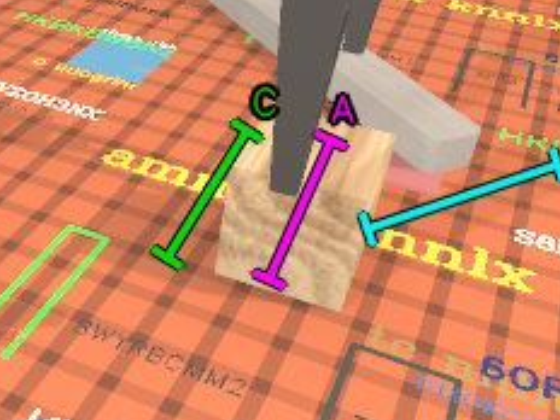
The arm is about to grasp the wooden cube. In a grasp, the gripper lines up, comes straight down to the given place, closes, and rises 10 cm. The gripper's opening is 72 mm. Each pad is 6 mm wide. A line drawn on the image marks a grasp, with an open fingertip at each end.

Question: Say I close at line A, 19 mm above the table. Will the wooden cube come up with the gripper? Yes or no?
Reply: Yes
